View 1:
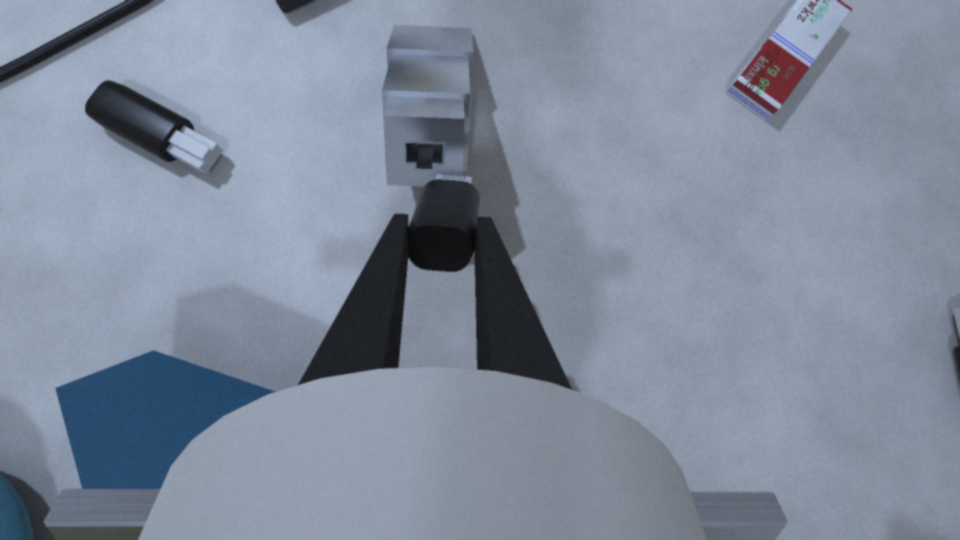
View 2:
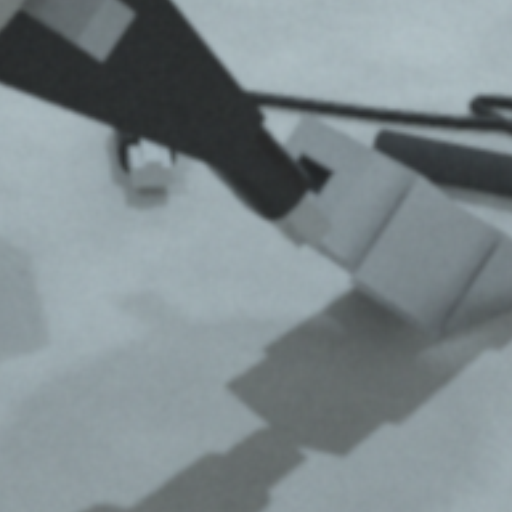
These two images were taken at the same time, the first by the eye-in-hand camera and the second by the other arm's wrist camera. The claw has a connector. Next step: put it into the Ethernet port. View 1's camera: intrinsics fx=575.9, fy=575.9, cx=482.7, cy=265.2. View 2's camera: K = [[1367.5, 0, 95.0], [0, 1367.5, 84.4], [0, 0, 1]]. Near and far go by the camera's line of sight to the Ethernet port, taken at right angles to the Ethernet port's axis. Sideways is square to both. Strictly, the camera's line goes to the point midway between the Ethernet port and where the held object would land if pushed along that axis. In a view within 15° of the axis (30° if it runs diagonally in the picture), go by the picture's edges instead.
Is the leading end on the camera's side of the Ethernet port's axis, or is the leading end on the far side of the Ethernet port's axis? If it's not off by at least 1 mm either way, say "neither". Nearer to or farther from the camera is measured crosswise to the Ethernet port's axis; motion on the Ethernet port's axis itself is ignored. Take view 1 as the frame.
Far side
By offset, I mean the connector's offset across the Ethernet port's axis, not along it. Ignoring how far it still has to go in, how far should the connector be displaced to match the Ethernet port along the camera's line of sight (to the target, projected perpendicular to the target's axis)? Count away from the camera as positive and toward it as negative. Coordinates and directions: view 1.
-10.3 mm
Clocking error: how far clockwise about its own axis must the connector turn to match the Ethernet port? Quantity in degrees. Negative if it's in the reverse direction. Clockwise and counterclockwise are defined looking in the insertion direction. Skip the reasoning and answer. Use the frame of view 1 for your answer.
-1
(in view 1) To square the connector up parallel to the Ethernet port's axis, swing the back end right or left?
Right
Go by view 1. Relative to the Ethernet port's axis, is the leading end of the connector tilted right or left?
Right
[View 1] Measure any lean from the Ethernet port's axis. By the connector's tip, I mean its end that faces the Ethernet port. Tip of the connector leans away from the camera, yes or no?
Yes
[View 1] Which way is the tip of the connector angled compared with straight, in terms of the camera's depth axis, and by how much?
Away from the camera, 10°
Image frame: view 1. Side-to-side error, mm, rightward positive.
10.2 mm
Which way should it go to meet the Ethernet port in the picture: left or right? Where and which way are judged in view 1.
Left
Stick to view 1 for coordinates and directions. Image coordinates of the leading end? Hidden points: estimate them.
[453, 184]
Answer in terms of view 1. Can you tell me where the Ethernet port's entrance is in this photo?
[424, 153]
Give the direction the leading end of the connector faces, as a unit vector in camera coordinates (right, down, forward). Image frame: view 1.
[0.03, -0.46, 0.89]
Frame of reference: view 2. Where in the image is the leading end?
[309, 227]
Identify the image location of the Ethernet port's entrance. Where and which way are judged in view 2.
[310, 174]
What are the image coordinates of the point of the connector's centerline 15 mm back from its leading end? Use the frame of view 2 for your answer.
[275, 190]
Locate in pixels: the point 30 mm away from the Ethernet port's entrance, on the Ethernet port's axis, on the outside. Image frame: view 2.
[235, 119]
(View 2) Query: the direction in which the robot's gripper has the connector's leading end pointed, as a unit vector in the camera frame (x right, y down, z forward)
[0.58, 0.60, 0.55]
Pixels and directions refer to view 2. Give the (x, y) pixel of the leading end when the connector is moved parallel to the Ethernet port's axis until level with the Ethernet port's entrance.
[311, 229]
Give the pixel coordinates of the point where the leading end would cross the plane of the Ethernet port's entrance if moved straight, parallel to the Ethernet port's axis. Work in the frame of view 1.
[453, 183]
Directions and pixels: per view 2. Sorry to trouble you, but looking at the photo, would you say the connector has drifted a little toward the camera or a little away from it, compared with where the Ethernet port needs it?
toward
